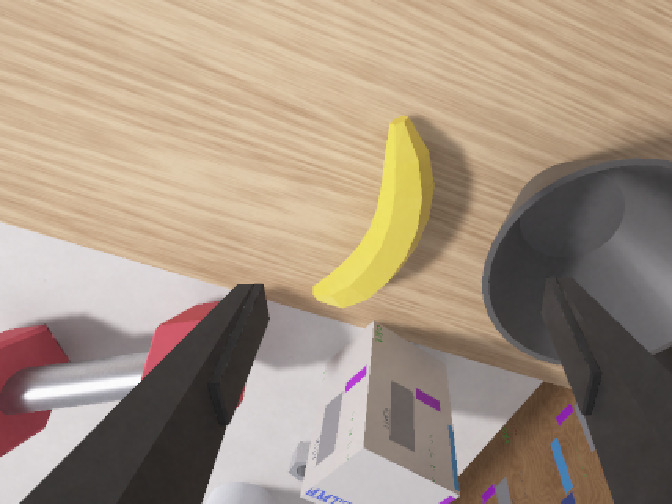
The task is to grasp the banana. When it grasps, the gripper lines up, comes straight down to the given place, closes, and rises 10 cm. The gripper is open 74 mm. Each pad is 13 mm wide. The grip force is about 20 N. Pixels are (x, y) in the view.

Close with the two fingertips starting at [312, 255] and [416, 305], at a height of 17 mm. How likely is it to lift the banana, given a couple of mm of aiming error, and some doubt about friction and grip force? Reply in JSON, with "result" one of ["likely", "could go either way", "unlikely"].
{"result": "could go either way"}
